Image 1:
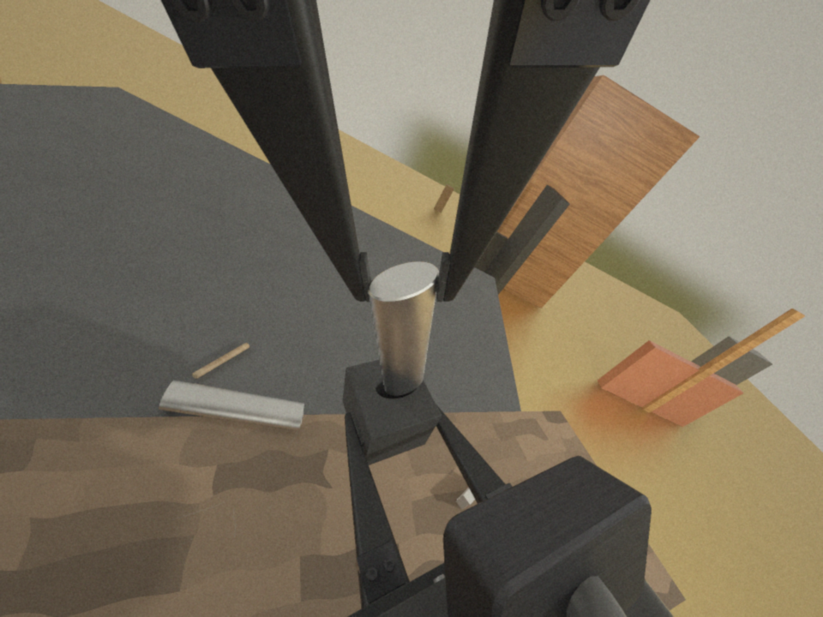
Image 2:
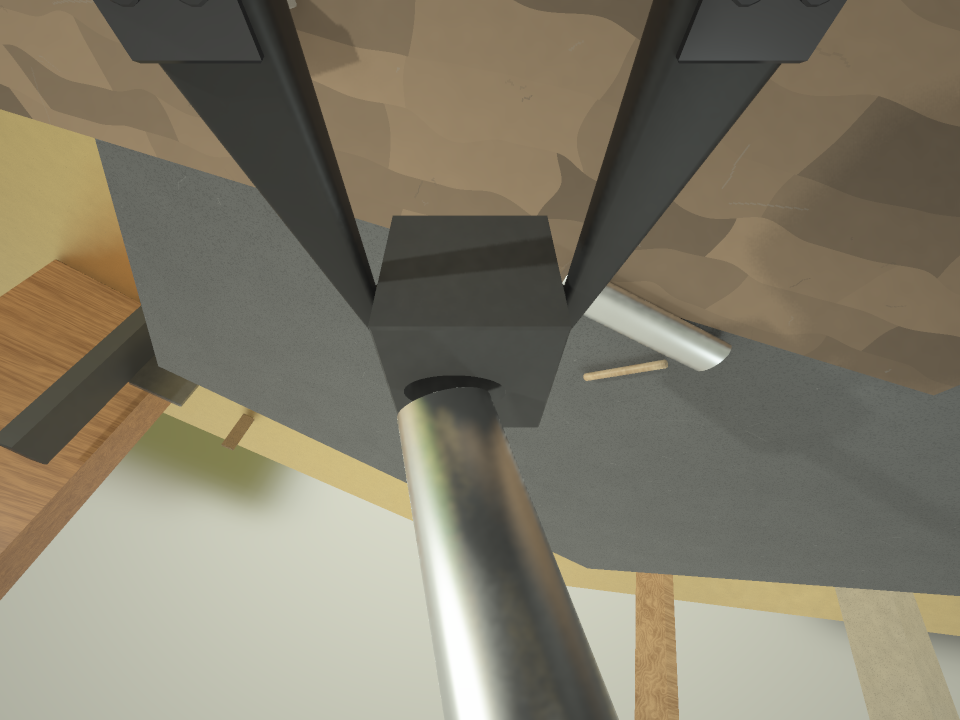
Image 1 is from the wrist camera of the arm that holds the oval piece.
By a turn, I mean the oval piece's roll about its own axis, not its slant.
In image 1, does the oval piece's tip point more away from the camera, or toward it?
Away
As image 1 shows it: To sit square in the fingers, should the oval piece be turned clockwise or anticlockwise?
Clockwise
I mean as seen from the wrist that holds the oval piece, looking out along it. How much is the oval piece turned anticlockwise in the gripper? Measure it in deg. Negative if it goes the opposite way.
+25
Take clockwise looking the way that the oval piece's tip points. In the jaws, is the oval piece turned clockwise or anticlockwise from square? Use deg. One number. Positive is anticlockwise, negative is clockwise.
+25
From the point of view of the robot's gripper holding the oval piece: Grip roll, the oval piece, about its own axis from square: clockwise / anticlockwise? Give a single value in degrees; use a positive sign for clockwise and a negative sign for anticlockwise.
-25
